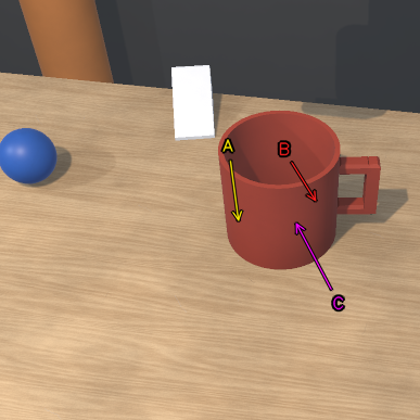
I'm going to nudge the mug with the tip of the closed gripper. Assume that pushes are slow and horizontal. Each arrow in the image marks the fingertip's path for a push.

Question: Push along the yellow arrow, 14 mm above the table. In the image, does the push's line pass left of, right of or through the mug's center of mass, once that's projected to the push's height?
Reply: Left of it

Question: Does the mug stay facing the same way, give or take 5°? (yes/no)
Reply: no
